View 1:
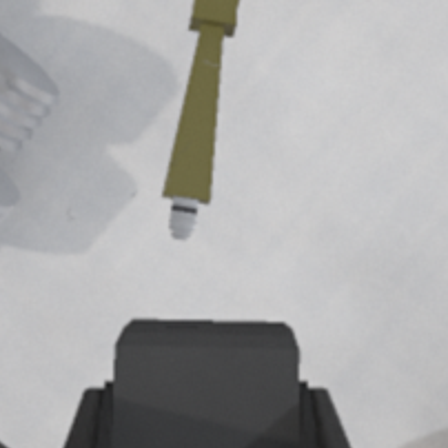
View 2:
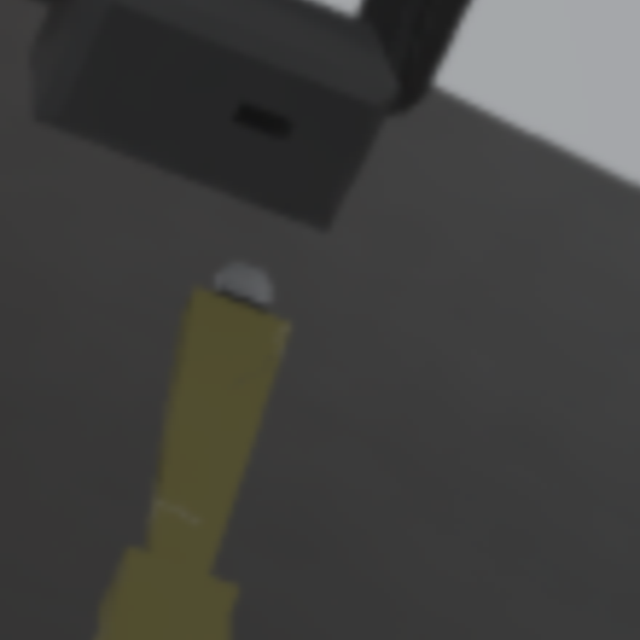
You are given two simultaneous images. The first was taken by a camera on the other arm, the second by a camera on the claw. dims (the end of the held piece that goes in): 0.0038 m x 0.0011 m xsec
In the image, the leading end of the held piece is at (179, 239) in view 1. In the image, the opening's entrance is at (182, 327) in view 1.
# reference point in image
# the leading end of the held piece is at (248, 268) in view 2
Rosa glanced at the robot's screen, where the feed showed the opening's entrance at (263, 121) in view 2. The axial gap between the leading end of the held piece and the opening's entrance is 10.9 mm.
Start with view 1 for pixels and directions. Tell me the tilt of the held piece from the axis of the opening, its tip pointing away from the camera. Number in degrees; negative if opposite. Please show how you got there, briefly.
If it were straight, the held piece would be seen about 84° from end-on
It's seen about 100° from end-on
Its back end leans 100 - 84 = 16° away from the camera, so its tip points toward the camera
Answer: -16
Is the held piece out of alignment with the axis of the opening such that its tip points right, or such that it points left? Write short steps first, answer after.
Tip at (179, 239)
30 mm back along its center line: (209, 44)
If it were straight, that would be at (182, 27)
The difference has a component of 27.9 px right
At about 6.82 px/mm, that's 27.9 / 6.82 = 4.1 mm
Its back end leans asin(4.1 / 30) = 8° that way, so its tip points left
Answer: left
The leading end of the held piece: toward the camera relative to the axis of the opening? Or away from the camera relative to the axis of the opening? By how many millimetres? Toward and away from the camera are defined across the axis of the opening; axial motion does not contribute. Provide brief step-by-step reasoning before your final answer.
View 1: tip at (179, 239), opening at (182, 327)
View 2: tip at (248, 268), opening at (263, 121)
Let g be the gap along the axis, d the offset away from view 1's camera, and s the offset to the right in view 1
s ≈ -0.5 mm
In view 1 it looks 12.1 mm out along the axis: 0.98 g + 0.2 d = 12.1
In view 2 it looks 9.6 mm out along the axis: 0.38 g + 0.74 d - 0.55 s = 9.6
Solving: g = 10.9 mm, d = 7.0 mm
Answer: 7.0 mm away
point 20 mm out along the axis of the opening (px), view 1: (184, 177)
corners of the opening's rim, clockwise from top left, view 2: (241, 101), (295, 122), (285, 142), (231, 121)
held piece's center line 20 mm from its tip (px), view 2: (203, 456)
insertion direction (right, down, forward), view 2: [-0.03, -0.38, 0.92]
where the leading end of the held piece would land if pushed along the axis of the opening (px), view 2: (234, 207)
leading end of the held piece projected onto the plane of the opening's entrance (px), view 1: (178, 317)
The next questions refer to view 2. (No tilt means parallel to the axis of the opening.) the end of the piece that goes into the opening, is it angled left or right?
right
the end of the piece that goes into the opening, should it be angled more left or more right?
left
